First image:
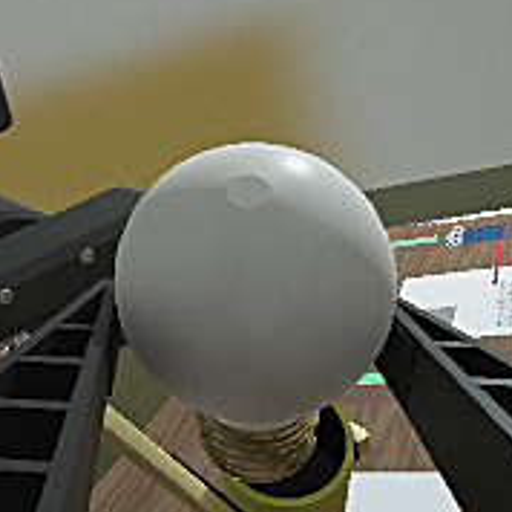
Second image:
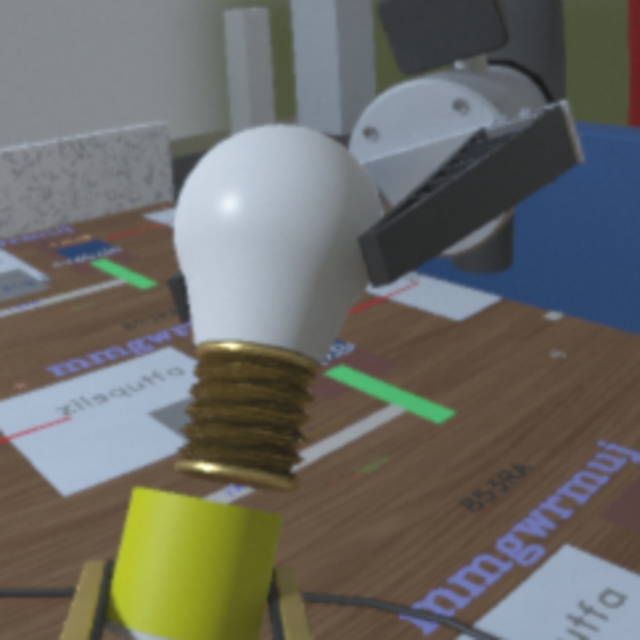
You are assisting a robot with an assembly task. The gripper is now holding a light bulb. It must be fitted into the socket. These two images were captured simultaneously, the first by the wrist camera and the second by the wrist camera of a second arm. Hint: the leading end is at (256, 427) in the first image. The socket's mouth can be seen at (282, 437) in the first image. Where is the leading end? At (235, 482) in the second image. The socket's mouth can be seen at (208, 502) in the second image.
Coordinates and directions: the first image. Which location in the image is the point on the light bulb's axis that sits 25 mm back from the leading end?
(254, 370)

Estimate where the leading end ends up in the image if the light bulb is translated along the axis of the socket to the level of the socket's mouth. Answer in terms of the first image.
(257, 438)

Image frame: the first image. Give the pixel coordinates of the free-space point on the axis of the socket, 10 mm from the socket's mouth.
(282, 417)

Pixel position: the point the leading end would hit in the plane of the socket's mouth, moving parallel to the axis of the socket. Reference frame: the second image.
(230, 506)

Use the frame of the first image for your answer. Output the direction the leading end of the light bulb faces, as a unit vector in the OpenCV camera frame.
[0.15, 0.64, 0.75]

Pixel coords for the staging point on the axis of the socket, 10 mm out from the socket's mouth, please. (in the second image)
(218, 455)

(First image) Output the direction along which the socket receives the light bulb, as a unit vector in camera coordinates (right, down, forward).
[0.17, 0.64, 0.75]
